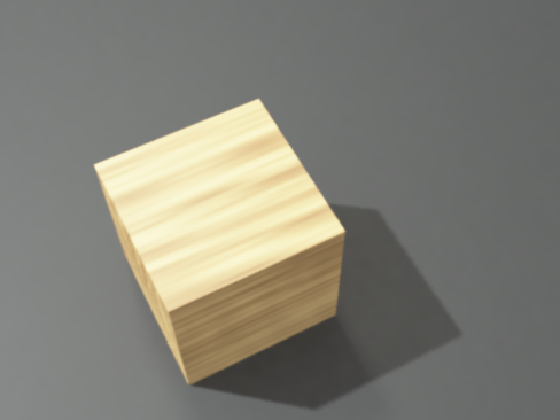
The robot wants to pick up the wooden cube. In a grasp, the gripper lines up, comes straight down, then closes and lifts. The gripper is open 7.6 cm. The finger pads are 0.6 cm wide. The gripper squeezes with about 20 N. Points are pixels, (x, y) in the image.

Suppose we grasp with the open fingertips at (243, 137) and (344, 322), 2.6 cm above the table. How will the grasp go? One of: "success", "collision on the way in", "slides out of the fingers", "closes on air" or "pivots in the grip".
success
